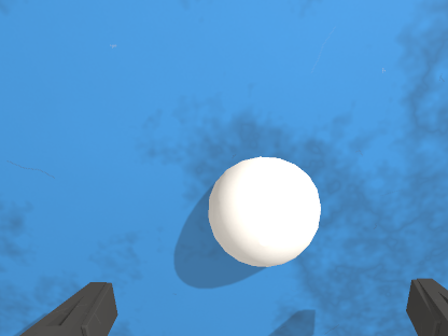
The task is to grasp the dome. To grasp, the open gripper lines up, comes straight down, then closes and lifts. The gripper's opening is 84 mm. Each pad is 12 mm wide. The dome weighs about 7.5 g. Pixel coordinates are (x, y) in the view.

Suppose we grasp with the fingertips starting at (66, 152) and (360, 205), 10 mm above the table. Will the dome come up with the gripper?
No
